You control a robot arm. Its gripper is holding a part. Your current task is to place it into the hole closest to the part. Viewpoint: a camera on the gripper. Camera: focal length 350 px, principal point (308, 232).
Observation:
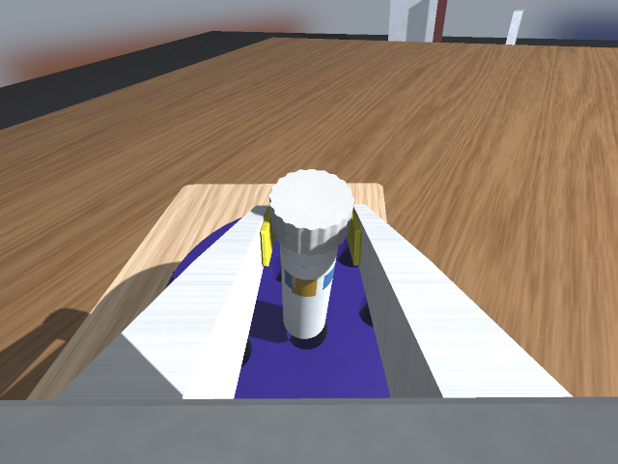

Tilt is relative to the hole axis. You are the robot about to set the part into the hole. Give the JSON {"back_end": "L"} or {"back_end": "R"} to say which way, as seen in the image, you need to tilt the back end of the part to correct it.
{"back_end": "L"}

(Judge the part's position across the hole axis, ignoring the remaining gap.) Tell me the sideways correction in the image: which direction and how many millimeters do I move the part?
Right, 0.9 mm

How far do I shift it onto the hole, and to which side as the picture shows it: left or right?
0.9 mm to the right
